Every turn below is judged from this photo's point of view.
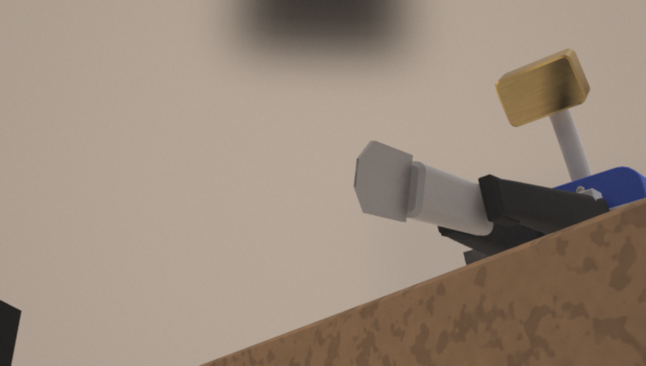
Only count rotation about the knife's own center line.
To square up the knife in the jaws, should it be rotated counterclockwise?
Yes
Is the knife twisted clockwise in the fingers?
Yes
